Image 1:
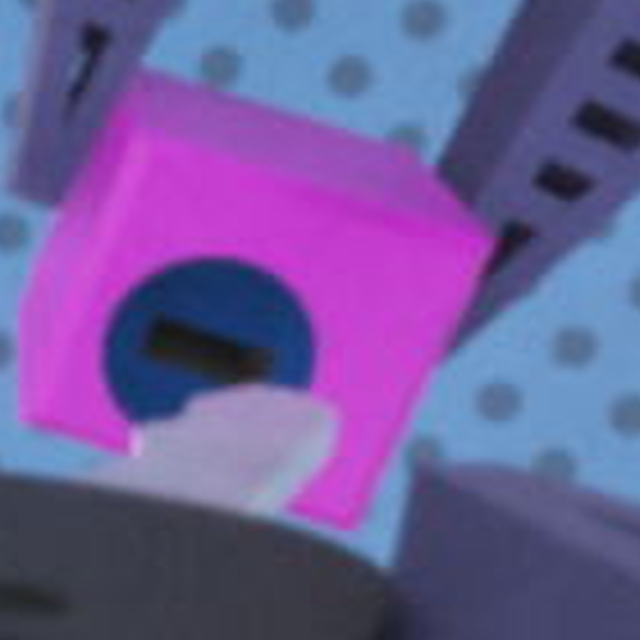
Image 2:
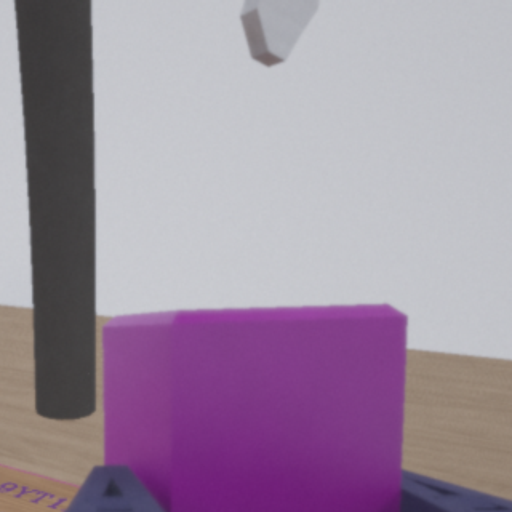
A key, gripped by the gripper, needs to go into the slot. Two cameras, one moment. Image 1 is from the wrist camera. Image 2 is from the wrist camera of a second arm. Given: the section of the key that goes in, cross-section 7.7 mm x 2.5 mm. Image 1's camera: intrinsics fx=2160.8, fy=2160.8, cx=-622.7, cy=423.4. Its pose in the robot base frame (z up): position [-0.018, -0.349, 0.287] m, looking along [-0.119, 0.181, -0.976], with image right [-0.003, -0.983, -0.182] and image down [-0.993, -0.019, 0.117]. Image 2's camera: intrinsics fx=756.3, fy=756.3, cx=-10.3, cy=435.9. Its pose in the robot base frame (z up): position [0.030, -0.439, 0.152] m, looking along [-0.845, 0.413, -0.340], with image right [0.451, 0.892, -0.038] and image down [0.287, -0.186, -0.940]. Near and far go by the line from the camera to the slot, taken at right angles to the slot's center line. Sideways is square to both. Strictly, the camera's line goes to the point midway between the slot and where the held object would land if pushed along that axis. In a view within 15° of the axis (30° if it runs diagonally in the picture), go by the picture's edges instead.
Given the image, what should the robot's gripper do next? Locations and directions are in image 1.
Tilt the key's back end 13.8° right and 10.8° farther from the camera, pivoting on its tip. Twist it 14.6° clockwise, as seen from its back end. Shift the key 2.5 mm left and 3.0 mm farther from the camera. Then slide it straight in.
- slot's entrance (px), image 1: (207,354)
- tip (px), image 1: (271,409)
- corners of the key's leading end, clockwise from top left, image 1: (252,384), (296,391), (289,434), (246,427)
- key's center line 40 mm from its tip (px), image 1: (72,585)
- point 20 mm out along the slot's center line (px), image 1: (233,446)
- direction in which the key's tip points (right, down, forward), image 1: [0.54, -0.18, 0.82]
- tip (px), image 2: (268,59)
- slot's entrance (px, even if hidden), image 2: (247,310)
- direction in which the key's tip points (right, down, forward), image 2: [-0.27, 0.96, 0.09]
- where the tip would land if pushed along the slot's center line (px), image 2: (264,308)
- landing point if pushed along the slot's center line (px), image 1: (232,302)
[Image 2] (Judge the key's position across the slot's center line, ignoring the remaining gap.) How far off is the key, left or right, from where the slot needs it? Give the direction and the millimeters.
1.7 mm right
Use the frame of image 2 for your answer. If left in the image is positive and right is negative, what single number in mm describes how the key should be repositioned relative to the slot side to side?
+1.7 mm
